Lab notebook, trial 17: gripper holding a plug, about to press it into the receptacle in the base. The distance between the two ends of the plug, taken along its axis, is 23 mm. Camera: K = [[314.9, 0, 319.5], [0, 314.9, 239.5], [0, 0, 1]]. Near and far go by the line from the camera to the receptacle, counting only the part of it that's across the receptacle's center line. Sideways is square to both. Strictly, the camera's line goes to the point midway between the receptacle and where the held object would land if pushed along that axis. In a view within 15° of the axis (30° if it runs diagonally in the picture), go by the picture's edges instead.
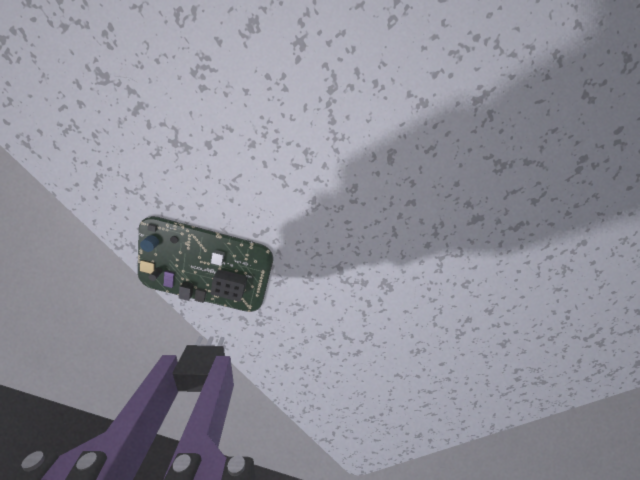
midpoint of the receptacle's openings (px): (227, 289)
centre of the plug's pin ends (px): (212, 341)
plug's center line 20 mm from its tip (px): (196, 378)
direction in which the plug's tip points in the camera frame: [0.03, -0.47, 0.88]
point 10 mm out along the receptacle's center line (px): (221, 300)
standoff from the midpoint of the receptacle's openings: 35.7 mm
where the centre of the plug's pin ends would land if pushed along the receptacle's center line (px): (233, 295)

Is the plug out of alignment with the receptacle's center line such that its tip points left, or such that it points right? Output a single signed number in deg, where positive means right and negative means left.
-1

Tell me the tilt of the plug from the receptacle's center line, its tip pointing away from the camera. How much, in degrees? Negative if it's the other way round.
-1

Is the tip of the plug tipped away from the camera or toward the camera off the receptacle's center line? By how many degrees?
toward, 1°

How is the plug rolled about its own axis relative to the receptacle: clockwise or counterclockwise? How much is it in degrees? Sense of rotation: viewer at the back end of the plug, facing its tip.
counterclockwise, 15°

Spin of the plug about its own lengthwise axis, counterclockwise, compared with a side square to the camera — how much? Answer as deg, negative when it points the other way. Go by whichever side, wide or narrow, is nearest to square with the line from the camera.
25

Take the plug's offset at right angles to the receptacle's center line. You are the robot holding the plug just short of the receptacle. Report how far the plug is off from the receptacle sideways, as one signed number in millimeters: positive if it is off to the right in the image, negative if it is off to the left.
+4.8 mm

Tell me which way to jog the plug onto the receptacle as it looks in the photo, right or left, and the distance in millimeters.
Left, 4.8 millimeters

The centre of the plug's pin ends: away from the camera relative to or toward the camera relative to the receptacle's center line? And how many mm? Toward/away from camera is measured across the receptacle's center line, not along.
away, 2.1 mm

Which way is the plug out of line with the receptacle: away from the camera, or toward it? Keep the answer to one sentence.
It is out of line away from the camera.
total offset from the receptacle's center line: 5.2 mm
